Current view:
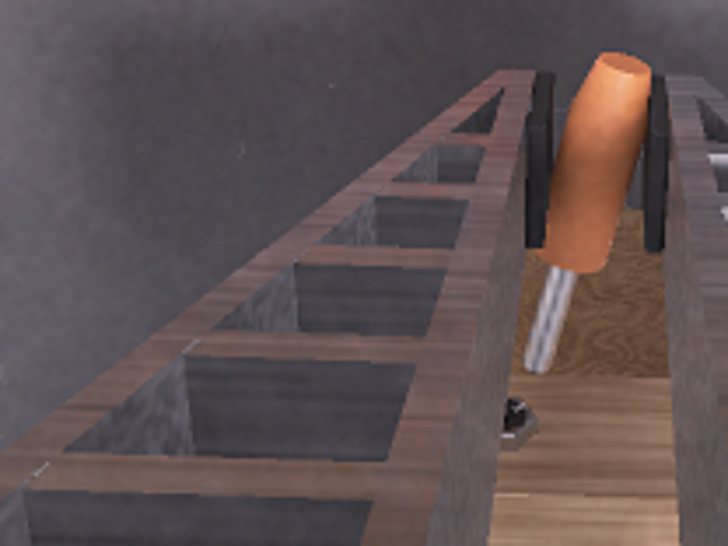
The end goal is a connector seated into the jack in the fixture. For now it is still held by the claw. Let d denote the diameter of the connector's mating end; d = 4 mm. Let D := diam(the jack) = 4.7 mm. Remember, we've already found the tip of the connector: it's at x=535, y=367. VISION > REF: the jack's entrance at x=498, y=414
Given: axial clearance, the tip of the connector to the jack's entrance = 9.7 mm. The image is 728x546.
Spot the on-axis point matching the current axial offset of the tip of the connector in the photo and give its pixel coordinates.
x=498, y=354
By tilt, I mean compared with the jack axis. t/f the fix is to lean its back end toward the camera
false
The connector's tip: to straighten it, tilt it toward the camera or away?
Toward, by 2.0°.
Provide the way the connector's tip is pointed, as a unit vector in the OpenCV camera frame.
[-0.27, 0.88, 0.40]
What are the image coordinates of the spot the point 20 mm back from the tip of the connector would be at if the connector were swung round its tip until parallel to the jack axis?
x=536, y=232
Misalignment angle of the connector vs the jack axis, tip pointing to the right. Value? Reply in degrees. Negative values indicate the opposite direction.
-13.2
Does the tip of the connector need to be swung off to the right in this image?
Yes.
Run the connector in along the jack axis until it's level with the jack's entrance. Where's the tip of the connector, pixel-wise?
x=534, y=427
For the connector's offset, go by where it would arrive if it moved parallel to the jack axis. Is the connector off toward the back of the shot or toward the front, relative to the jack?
Toward the front
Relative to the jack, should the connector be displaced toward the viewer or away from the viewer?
Away from the viewer
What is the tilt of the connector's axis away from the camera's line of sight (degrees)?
56.6
